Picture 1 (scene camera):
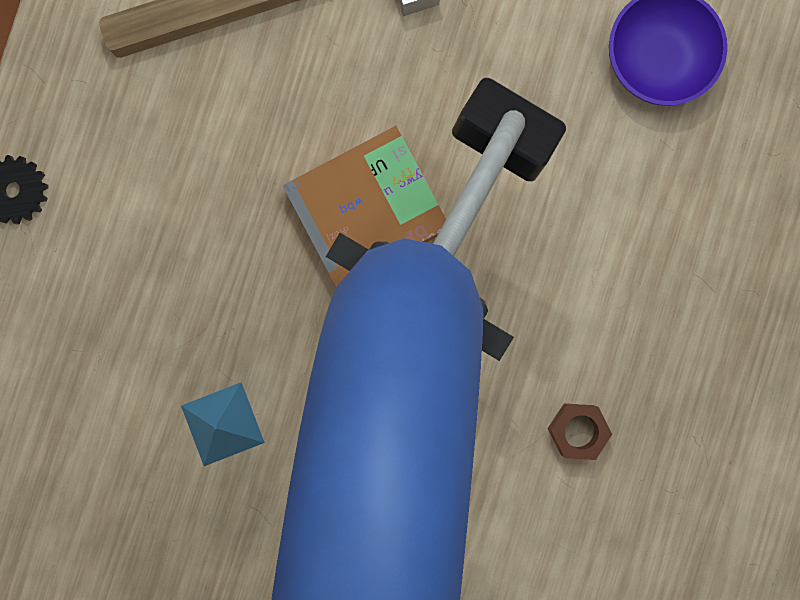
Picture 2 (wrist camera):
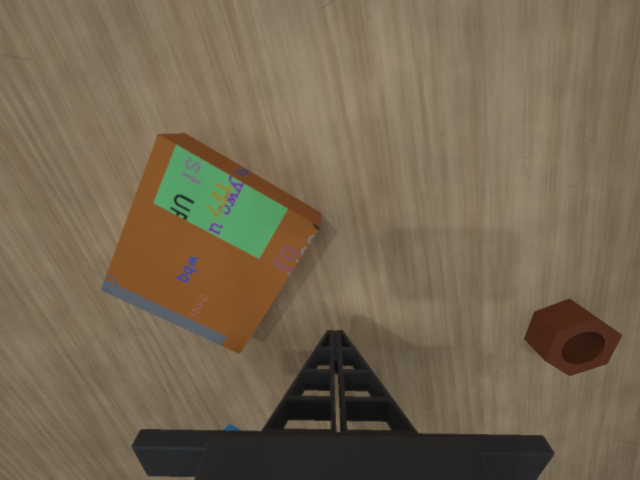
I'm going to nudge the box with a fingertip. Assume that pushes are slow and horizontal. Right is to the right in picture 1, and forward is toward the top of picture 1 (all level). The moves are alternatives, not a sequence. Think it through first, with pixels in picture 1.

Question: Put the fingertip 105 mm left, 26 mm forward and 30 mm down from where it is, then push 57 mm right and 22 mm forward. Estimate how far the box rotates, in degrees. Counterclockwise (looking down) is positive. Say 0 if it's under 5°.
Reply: Center of mass: [366, 208]
Path: [278, 259] to [356, 228]
Looking along the push, its line passes 11 mm right of the center of mass.
Pushing on the right turns it counterclockwise.
Answer: 18

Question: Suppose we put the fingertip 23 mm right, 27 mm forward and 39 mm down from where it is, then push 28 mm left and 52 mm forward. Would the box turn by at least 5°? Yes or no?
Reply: Center of mass: [366, 208]
Path: [451, 259] to [414, 188]
Looking along the push, its line passes 38 mm right of the center of mass.
Pushing on the right turns it counterclockwise.
Answer: Yes

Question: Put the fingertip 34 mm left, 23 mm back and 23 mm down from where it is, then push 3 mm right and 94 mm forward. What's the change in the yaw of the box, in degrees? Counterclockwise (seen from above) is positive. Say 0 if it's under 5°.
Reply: Center of mass: [366, 208]
Path: [375, 326] to [379, 196]
Looking along the push, its line passes 9 mm right of the center of mass.
Pushing on the right turns it counterclockwise.
Answer: 13
